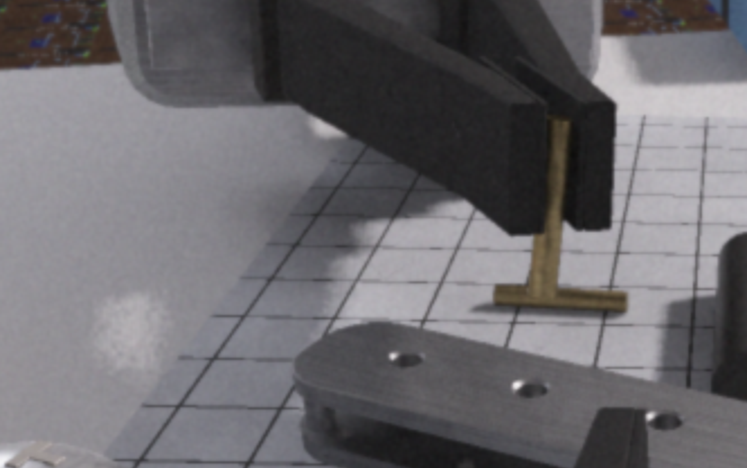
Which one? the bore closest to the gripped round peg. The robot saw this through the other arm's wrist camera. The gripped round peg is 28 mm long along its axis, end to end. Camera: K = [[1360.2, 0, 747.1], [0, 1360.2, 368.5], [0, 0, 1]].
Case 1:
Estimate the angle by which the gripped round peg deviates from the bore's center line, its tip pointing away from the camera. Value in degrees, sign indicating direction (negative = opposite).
-7

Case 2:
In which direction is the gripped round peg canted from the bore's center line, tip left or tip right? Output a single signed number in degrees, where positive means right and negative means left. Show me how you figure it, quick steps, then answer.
Tip at (542, 293)
20 mm back along its center line: (554, 169)
If it were straight, that would be at (536, 174)
The difference has a component of 18.0 px right
At about 6.62 px/mm, that's 18.0 / 6.62 = 2.7 mm
Its tail end leans asin(2.7 / 20) = 8° that way, so its tip points left
Answer: -8

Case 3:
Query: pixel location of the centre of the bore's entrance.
(531, 388)

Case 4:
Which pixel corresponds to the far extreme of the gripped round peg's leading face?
(541, 289)

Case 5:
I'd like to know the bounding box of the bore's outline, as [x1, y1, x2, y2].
[514, 380, 547, 396]

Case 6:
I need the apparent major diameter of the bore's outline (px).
33

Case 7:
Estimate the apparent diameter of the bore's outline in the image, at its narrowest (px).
16

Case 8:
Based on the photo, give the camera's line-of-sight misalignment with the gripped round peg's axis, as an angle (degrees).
72

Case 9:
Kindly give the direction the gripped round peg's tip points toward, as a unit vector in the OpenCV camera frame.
[-0.14, 0.93, 0.34]

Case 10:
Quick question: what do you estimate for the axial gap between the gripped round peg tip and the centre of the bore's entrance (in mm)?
18.1

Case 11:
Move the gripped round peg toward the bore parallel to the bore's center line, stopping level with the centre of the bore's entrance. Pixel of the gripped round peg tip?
(547, 393)
